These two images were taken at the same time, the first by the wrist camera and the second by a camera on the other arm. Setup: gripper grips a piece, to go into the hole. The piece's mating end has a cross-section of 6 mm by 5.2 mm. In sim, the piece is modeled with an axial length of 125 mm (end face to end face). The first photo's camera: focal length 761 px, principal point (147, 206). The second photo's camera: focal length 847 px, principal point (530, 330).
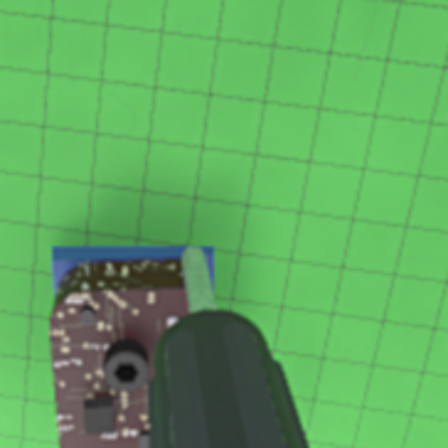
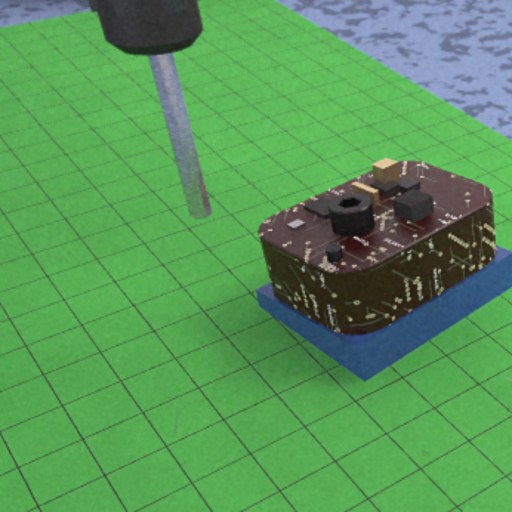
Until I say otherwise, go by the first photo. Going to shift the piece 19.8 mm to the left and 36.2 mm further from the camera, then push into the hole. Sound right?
No. Swing the piece's rear end 2 degrees nearer to the camera, pivoting on its tip. Then make that move, and slide it straight in.
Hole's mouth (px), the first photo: (126, 373)
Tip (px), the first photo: (193, 255)
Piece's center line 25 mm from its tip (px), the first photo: (201, 301)
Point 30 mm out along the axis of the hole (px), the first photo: (124, 438)
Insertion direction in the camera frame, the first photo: [-0.02, -0.32, 0.95]
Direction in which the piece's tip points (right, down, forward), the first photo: [-0.02, -0.35, 0.94]
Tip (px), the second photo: (201, 215)
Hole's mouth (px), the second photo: (349, 202)
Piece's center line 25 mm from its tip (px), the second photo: (179, 129)
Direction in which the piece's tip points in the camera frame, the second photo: [0.01, 0.83, 0.56]
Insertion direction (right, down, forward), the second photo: [0.03, 0.81, 0.58]
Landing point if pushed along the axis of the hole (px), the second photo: (206, 231)
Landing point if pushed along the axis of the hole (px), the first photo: (191, 248)
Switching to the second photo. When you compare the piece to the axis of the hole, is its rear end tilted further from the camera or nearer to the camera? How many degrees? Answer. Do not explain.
1 degree further
